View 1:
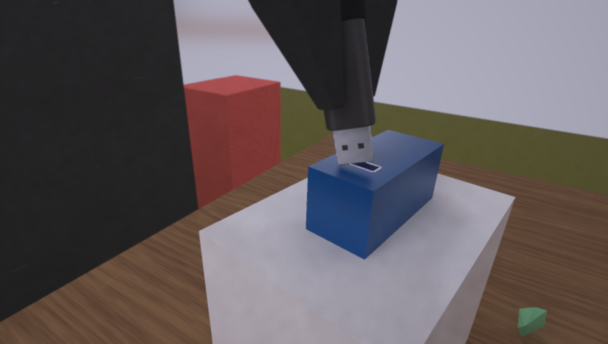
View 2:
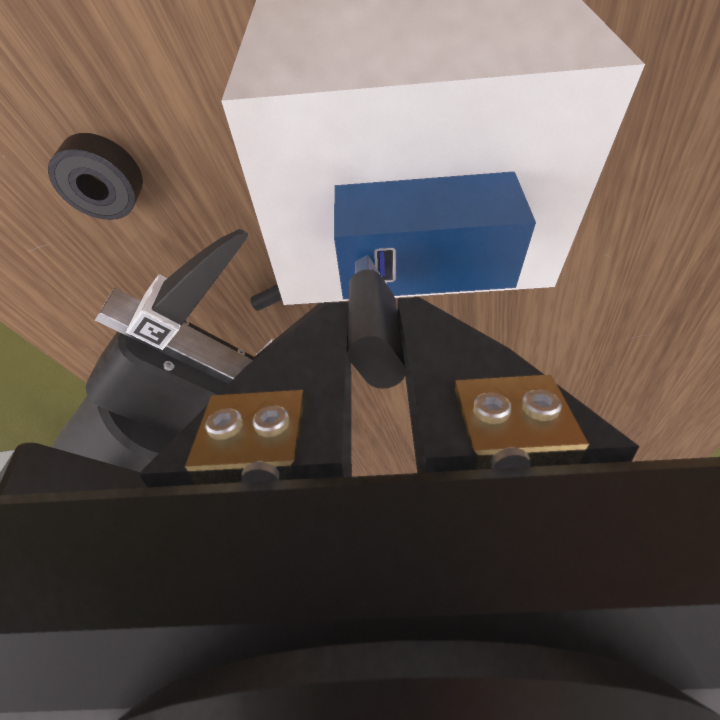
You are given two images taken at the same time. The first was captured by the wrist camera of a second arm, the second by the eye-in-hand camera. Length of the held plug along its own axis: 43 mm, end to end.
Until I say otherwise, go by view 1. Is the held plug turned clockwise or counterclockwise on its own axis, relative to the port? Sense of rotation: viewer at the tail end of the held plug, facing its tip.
counterclockwise
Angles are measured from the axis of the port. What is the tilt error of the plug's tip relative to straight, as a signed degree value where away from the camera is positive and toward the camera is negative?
-8°
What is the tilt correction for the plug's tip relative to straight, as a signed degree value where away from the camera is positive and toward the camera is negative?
+8°
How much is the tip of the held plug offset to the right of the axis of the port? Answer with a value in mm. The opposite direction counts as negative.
-2
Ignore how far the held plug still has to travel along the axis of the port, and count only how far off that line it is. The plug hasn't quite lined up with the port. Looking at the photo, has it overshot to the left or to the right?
It has overshot to the left.
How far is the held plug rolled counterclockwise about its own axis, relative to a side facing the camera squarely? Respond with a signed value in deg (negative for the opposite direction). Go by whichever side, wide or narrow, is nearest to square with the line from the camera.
-8
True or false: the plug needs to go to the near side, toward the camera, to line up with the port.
False
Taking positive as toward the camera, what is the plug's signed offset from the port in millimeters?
+4 mm
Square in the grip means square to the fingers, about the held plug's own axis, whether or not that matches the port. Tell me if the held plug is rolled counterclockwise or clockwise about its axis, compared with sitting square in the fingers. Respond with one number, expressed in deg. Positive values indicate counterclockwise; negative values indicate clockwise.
+27
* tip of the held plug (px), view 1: (355, 161)
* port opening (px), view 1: (361, 164)
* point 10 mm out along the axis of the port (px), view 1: (364, 137)
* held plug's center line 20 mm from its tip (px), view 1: (347, 102)
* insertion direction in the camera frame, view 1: [-0.03, 0.90, 0.43]
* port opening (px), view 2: (385, 265)
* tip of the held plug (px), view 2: (371, 273)
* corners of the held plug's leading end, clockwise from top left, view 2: (354, 261), (367, 254), (387, 284), (374, 291)
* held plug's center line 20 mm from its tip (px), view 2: (373, 308)
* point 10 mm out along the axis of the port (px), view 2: (387, 289)
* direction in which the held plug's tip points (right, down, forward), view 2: [-0.01, -0.63, 0.78]
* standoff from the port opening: 2 mm
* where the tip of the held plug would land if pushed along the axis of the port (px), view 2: (371, 267)
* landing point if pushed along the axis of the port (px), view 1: (355, 168)
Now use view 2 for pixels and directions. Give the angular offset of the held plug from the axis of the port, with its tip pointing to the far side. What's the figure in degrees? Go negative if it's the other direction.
+15
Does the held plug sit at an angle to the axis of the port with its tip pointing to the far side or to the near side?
far side
